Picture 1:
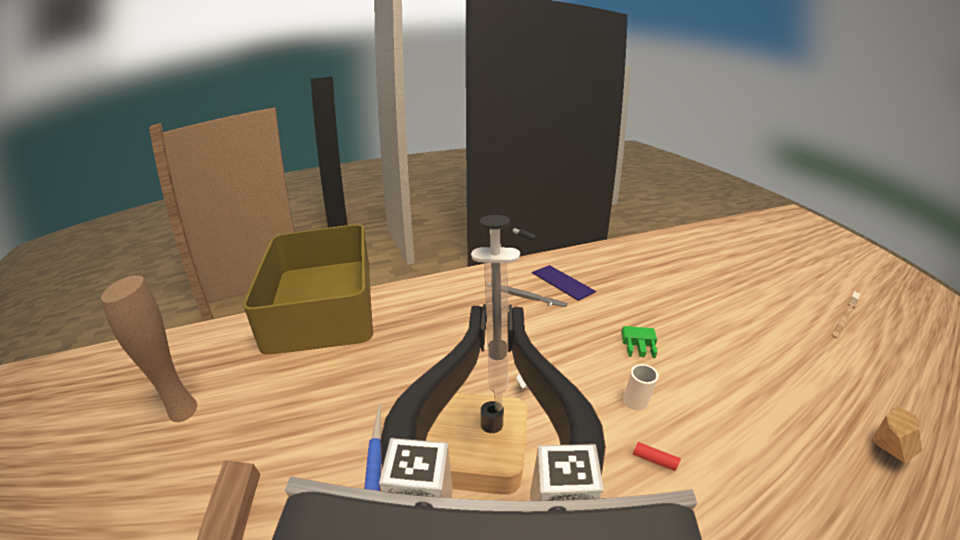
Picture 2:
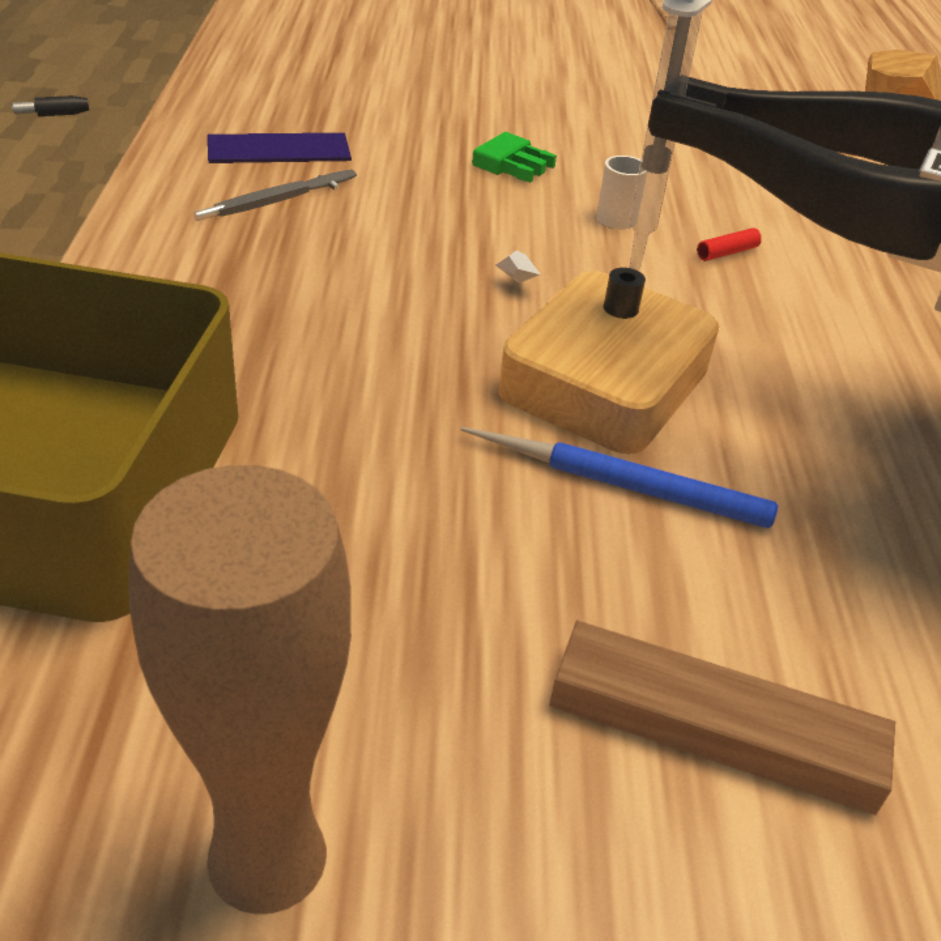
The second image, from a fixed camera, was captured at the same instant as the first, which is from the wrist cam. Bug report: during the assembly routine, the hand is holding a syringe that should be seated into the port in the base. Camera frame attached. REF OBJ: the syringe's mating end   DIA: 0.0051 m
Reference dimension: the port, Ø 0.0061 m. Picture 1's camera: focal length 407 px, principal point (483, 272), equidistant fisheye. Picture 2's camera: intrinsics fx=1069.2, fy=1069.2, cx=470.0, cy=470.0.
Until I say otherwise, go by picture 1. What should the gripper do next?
Tilt the syringe's tail end 2 degrees right, pivoting on its tip. Shift the syringe 3.5 mm left and 1.1 mm farther from the camera. Then slide it straight in.
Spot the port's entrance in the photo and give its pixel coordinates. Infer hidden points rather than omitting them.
(492, 409)
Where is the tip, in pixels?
(498, 408)
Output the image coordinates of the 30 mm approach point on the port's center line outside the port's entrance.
(493, 371)
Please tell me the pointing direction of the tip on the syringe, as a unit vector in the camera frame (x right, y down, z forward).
[0.03, 0.87, 0.49]
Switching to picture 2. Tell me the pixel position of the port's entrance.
(627, 277)
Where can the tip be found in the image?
(634, 267)
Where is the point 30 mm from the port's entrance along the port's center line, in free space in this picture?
(642, 202)
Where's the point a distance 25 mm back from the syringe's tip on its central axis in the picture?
(647, 206)
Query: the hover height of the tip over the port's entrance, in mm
2.6
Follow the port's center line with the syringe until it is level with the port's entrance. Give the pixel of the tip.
(633, 273)
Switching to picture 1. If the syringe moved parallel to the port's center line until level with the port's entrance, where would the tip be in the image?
(498, 411)
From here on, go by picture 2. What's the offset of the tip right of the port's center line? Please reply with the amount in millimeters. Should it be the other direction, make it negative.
+2.0
